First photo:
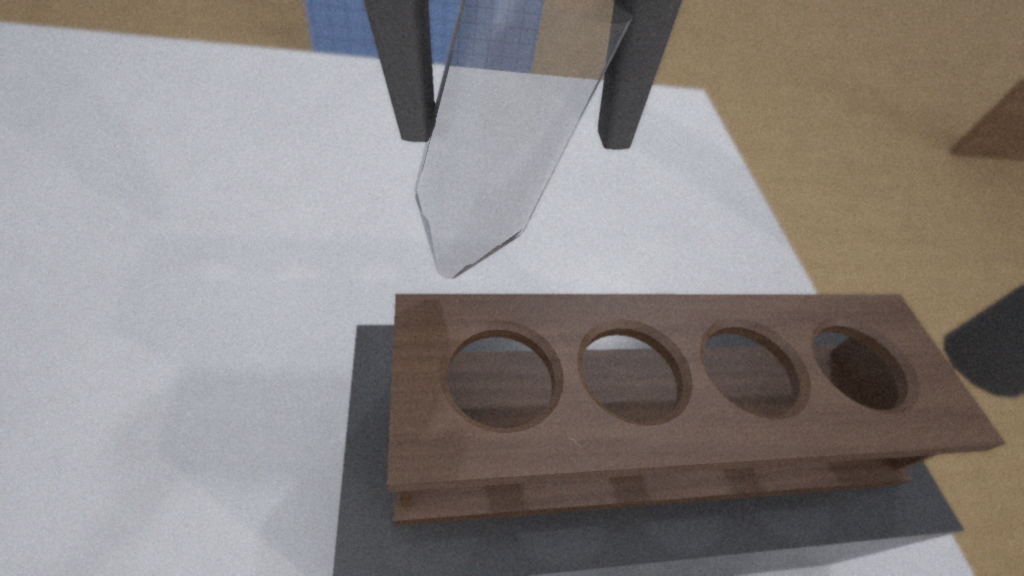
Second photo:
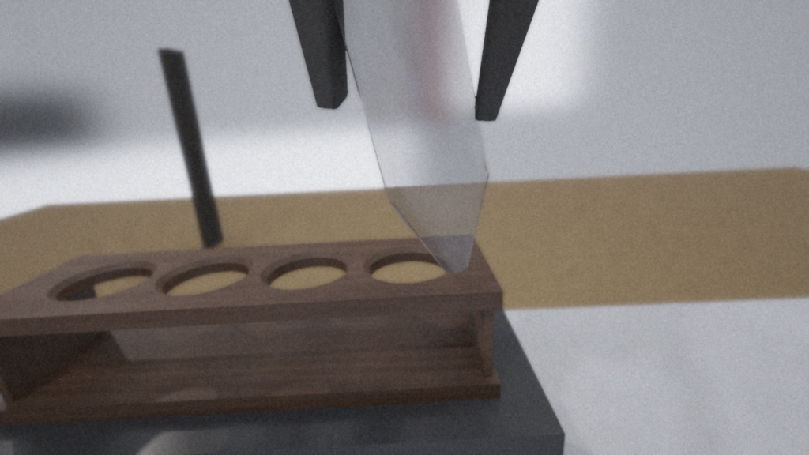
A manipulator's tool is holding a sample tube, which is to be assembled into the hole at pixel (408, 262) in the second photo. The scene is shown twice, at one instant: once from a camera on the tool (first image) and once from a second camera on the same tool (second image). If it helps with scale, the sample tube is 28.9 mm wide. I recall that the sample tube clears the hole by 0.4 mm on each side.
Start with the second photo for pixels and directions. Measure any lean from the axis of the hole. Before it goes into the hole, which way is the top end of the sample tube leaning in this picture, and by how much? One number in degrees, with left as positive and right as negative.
11°
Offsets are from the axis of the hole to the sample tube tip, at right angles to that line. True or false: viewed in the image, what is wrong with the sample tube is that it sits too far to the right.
True
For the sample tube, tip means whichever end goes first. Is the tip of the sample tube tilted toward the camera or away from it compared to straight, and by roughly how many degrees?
Away from the camera, 2°
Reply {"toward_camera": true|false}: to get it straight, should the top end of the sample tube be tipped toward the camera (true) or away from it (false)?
{"toward_camera": false}
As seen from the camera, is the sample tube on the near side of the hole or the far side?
near
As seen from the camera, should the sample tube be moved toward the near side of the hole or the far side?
far
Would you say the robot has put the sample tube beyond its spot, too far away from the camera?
No
